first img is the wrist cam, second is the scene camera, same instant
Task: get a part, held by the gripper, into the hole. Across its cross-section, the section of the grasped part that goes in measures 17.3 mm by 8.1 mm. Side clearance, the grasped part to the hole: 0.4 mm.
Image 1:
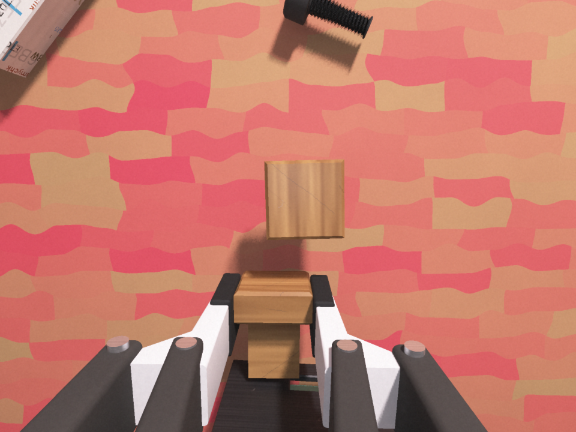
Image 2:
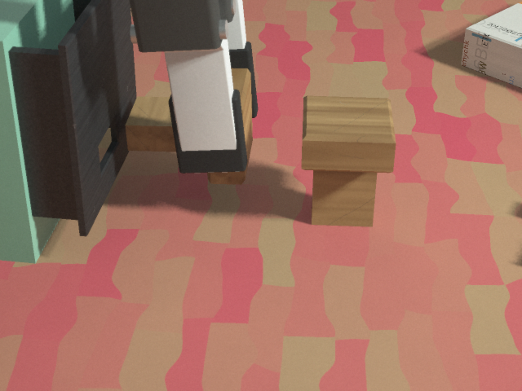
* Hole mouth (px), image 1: (315, 383)
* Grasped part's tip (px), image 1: (274, 371)
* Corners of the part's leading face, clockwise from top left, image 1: (250, 365), (298, 365), (299, 378), (248, 377)
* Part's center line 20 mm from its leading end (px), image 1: (274, 317)
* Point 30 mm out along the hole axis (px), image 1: (322, 300)
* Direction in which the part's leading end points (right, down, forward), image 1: [-0.01, 0.99, 0.15]
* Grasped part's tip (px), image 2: (132, 123)
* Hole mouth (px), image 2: (109, 144)
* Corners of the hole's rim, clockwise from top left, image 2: (116, 114), (119, 142), (101, 175), (98, 146)
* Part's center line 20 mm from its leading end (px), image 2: (202, 124)
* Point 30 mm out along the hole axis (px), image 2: (217, 152)
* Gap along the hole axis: 0.3 cm
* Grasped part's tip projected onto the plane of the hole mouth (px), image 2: (123, 122)
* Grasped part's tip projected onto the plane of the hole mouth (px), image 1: (273, 378)
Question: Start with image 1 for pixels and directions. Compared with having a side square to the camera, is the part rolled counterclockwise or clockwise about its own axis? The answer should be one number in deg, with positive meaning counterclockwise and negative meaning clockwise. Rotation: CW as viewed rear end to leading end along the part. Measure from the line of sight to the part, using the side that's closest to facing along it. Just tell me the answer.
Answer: -2.2
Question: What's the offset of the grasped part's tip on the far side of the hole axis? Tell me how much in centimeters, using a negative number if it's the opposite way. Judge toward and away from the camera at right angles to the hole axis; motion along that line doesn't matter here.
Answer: 0.0
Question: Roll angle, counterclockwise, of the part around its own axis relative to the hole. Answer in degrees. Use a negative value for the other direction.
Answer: +0.1
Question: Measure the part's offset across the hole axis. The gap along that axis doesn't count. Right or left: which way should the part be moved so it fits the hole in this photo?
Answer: right
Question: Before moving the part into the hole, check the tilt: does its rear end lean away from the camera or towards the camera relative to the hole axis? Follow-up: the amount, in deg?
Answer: 1.7° towards
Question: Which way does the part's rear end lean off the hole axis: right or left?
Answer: Left
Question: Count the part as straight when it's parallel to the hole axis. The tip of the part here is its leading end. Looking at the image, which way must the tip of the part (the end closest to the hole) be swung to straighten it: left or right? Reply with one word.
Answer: left
